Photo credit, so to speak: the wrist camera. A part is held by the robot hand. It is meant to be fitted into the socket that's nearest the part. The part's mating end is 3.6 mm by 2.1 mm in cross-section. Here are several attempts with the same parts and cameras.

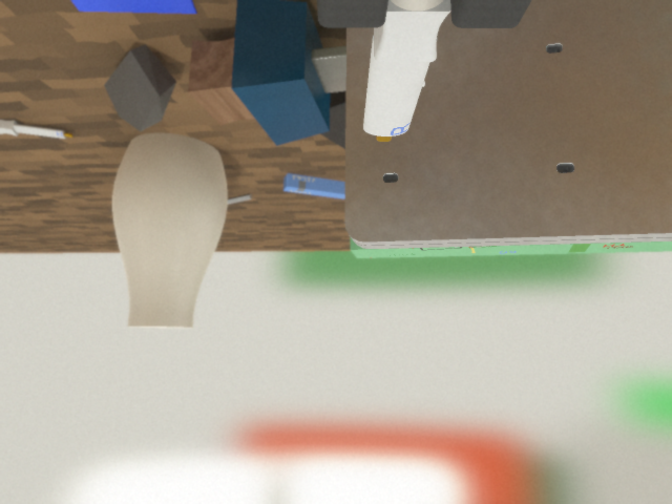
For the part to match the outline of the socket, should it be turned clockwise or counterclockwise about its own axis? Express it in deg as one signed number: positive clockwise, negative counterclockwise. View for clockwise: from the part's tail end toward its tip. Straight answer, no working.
0
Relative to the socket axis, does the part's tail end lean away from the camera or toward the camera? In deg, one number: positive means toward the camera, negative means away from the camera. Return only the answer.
2
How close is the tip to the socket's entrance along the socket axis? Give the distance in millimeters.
19.0 mm

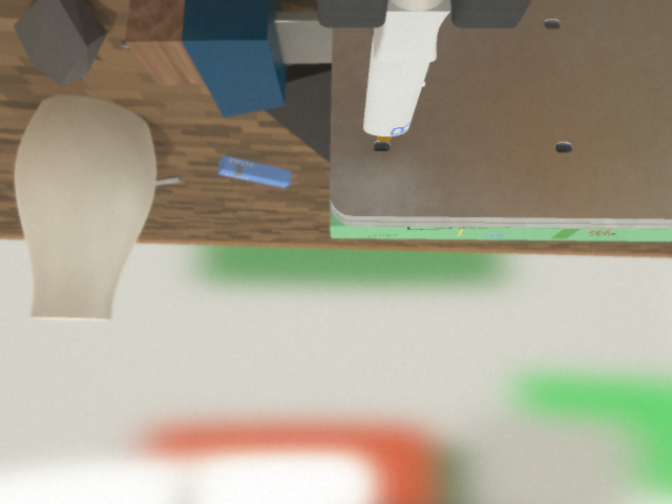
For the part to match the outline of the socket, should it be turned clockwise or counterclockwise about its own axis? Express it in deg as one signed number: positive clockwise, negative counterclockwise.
0
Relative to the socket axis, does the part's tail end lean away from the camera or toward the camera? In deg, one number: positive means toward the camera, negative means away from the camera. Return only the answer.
0
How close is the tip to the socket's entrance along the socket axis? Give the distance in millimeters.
4.9 mm

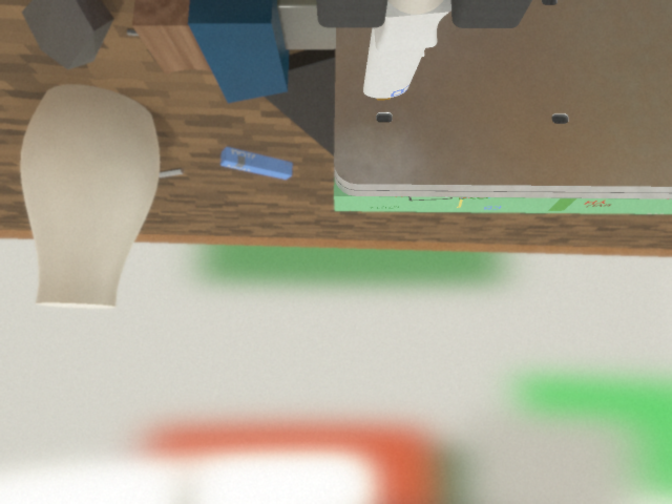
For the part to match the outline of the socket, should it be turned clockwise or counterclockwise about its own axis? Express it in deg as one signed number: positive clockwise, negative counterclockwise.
5
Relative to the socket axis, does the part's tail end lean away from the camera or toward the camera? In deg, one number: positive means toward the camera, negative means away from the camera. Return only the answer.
12
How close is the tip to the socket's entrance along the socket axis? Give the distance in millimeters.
8.2 mm

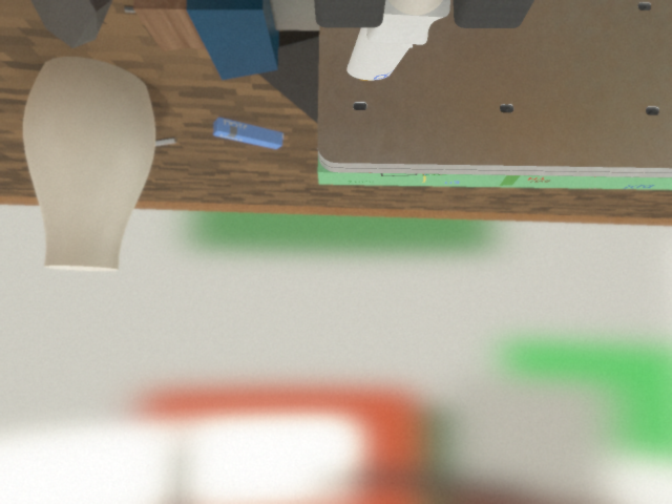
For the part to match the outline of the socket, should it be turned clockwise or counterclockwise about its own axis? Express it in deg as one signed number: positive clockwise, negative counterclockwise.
0
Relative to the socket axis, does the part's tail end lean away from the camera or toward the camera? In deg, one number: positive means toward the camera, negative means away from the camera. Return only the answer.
13
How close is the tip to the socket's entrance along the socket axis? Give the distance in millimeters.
29.1 mm

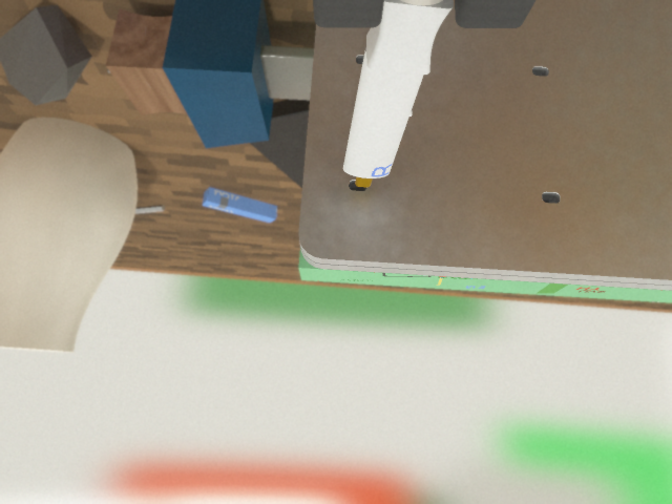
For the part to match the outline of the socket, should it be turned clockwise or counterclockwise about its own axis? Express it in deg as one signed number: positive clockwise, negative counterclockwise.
1
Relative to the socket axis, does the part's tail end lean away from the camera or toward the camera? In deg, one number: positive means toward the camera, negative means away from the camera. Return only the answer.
-11
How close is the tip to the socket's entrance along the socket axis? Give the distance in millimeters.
1.3 mm

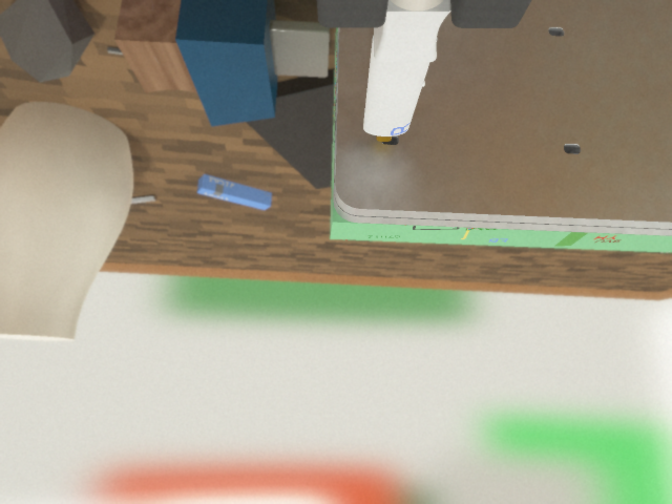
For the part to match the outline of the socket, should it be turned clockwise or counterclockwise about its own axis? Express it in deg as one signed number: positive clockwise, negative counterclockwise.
1
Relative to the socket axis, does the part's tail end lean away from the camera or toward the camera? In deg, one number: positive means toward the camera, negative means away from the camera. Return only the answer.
6
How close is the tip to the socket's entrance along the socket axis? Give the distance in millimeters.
0.6 mm

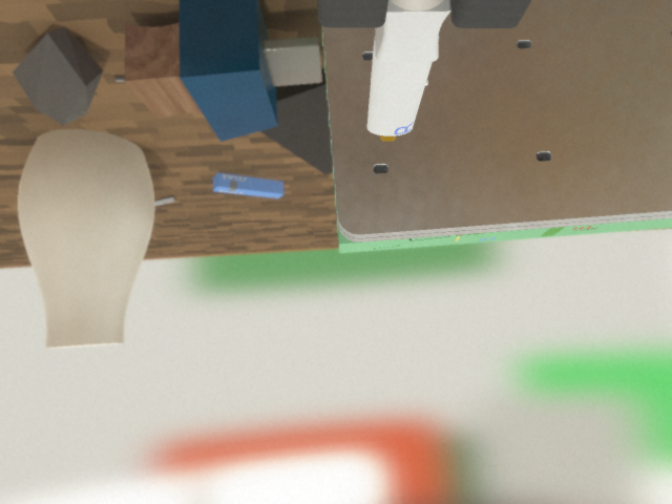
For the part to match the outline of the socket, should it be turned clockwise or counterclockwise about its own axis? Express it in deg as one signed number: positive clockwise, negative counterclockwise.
-5
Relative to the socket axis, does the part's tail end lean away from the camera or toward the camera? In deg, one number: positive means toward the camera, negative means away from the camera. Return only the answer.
0
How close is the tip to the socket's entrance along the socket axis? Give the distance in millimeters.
16.7 mm

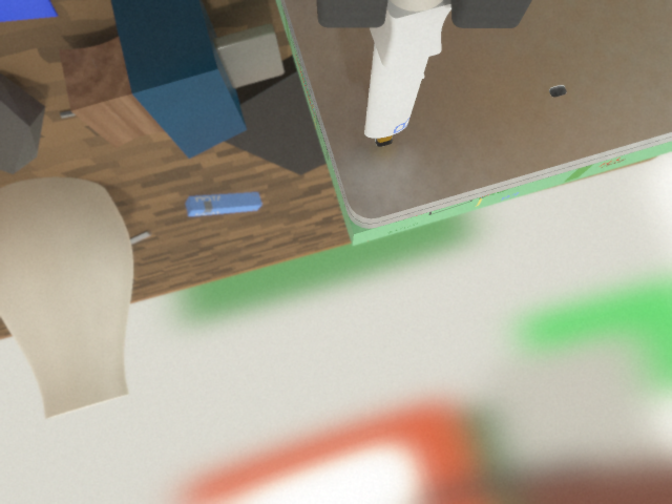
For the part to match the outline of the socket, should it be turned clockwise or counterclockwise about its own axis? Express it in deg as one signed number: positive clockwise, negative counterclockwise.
0
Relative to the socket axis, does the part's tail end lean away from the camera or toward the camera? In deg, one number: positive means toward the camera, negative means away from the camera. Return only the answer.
0
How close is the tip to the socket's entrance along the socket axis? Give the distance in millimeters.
1.6 mm
